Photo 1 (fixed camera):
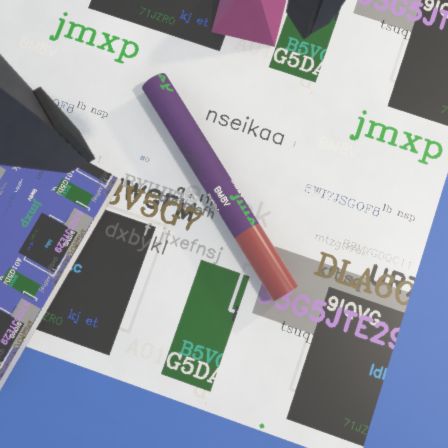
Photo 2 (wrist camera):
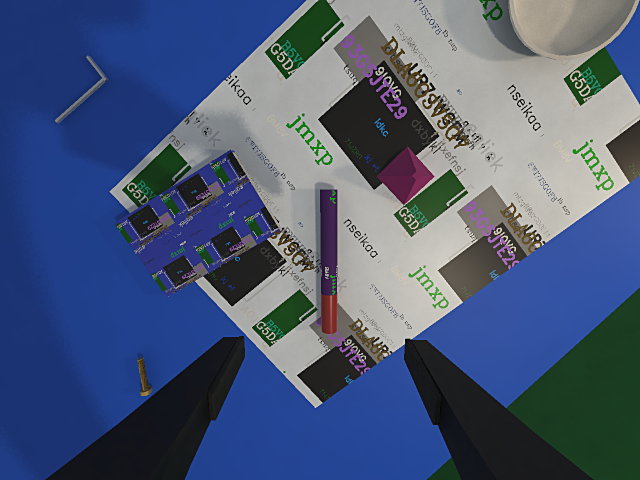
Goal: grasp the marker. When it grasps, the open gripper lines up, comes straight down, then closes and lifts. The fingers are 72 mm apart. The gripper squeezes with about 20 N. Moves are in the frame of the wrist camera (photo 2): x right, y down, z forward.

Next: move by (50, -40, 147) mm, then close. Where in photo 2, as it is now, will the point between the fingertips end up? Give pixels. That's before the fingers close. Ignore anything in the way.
(374, 248)

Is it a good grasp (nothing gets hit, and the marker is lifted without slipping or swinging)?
No.

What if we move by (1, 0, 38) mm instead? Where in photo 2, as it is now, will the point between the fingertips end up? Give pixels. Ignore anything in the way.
(324, 323)

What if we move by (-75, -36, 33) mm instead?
(190, 262)

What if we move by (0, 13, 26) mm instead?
(323, 353)

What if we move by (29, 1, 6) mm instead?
(384, 345)

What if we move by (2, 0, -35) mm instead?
(331, 385)

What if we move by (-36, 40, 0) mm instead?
(245, 436)

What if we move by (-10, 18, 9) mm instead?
(302, 378)

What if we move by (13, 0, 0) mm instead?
(353, 347)
